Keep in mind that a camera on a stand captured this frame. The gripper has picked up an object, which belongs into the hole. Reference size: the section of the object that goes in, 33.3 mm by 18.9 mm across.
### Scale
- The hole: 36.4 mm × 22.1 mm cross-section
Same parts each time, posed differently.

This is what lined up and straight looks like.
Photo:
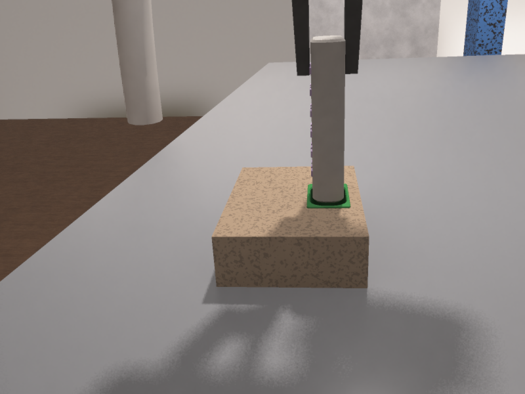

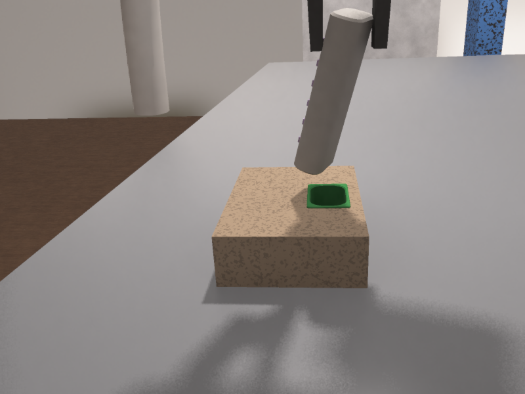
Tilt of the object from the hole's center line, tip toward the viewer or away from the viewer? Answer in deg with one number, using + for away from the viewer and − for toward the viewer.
8.8

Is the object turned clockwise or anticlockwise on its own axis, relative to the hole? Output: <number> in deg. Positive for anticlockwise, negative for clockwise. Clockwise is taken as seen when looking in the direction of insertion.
-21.4

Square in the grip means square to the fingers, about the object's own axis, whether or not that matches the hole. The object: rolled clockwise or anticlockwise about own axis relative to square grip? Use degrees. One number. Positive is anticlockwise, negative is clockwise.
-22.5
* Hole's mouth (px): (327, 194)

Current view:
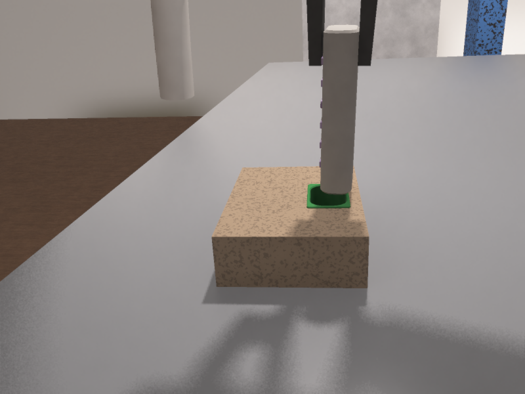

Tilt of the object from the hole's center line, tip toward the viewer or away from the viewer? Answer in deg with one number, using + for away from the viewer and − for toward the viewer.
2.5

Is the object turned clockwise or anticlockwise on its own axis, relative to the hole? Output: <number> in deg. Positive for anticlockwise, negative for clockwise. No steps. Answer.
-5.5

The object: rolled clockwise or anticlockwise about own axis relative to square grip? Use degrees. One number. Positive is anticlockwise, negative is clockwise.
0.0
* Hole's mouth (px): (327, 194)

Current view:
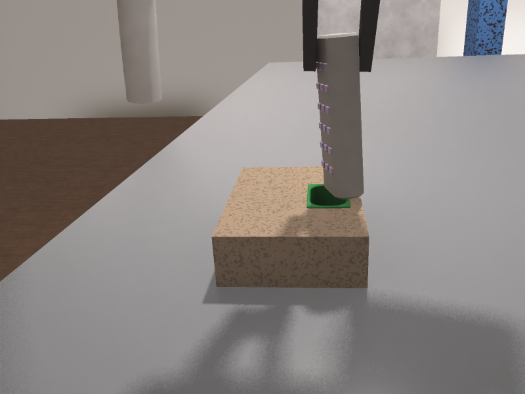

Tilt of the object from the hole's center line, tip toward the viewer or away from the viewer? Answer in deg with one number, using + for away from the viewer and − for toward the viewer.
-2.3

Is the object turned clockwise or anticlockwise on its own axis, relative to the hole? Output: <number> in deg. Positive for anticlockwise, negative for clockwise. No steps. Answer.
16.0

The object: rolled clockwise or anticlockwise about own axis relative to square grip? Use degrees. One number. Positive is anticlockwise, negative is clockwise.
15.8
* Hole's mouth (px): (327, 194)

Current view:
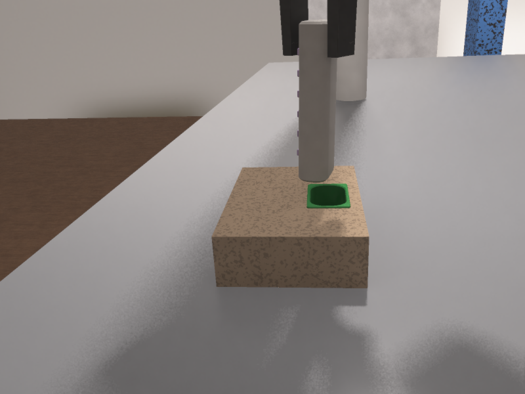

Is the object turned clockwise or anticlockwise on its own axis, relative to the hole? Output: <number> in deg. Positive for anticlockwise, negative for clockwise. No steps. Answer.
-12.1

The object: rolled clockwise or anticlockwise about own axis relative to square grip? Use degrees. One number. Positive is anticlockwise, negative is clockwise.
26.1
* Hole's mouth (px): (327, 194)

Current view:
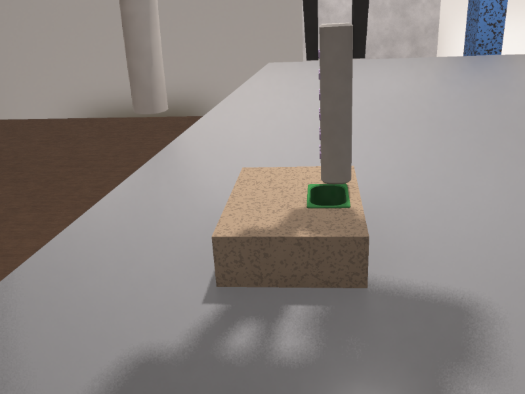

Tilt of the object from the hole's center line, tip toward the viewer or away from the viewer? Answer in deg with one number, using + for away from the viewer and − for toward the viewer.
-1.8

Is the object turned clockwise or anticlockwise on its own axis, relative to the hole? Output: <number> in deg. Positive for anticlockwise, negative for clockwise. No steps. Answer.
0.0

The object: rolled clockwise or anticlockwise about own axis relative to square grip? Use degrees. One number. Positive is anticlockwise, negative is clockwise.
0.0
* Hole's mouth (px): (327, 194)

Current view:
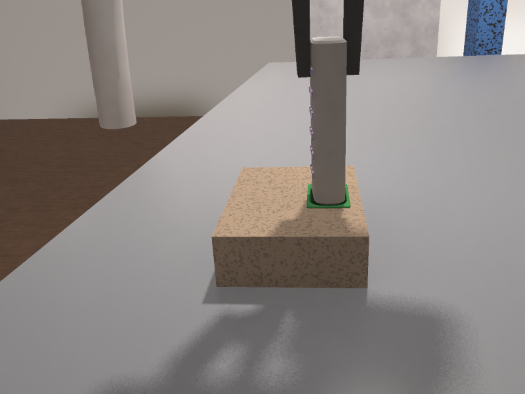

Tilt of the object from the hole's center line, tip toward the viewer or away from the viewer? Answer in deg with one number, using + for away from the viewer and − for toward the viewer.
0.2

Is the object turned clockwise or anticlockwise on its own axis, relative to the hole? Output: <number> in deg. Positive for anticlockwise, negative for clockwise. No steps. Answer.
4.6

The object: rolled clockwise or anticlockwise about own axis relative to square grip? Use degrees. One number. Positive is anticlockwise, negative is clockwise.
0.0
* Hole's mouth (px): (327, 194)

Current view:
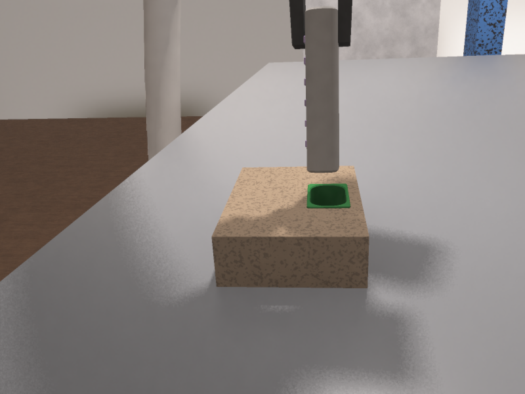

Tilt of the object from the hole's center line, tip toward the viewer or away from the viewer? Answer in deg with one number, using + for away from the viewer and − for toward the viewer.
-13.3

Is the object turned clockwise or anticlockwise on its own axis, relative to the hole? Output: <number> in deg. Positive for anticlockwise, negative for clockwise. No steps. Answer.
-3.5

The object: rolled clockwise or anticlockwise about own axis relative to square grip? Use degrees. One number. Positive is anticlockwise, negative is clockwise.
0.0
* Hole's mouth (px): (327, 194)
